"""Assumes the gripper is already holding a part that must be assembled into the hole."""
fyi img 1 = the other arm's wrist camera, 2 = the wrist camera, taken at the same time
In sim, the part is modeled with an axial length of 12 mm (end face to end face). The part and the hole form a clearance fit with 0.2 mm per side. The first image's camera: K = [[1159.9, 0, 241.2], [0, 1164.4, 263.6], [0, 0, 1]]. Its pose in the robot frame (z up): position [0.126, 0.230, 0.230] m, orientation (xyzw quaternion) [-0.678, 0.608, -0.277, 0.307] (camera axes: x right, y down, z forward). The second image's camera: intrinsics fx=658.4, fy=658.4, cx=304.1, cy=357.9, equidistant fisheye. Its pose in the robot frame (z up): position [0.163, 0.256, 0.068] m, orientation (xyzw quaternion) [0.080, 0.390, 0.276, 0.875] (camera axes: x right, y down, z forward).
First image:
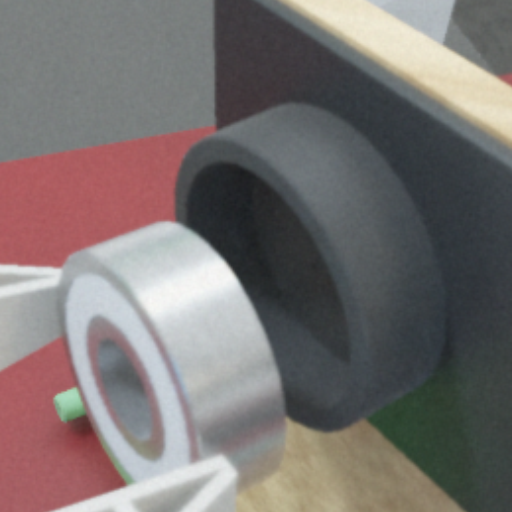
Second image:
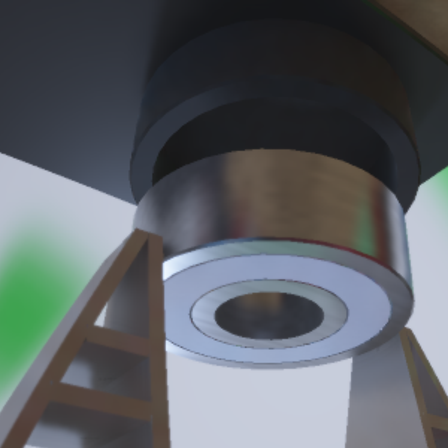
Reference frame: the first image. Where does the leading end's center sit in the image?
x=203, y=354

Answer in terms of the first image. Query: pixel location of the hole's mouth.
x=262, y=288

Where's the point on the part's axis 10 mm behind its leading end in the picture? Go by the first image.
x=136, y=383

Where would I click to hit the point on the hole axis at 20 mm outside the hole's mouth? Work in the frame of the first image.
x=135, y=352

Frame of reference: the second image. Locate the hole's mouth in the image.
x=275, y=188

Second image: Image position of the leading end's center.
x=269, y=237

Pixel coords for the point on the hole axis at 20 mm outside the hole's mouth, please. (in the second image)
x=276, y=306

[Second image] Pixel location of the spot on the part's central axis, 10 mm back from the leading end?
x=269, y=305

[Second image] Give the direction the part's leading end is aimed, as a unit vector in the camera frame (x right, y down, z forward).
[-0.02, -0.93, 0.38]

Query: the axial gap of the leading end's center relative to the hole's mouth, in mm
11.8 mm

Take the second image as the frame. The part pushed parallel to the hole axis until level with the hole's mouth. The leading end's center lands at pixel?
x=269, y=170

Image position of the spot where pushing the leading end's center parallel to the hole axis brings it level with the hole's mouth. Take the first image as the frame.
x=276, y=316

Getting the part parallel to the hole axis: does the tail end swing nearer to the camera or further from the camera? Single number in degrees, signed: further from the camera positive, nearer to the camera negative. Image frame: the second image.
-4

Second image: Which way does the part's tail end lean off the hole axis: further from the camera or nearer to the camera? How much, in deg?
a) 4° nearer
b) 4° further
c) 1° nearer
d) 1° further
b

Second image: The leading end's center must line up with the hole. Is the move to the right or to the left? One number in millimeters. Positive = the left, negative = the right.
-0.9

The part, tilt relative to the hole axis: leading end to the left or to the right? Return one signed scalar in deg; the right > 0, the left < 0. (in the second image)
0

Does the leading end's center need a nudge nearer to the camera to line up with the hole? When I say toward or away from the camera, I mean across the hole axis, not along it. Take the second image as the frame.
No

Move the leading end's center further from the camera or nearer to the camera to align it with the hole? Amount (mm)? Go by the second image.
Further, 4.0 mm

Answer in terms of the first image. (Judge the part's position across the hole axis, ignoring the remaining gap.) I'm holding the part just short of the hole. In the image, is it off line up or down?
down

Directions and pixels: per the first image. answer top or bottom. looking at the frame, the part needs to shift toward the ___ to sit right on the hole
top

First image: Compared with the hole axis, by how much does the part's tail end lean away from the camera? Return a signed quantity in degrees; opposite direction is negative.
-1

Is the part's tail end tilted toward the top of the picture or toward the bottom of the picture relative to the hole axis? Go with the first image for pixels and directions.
Up
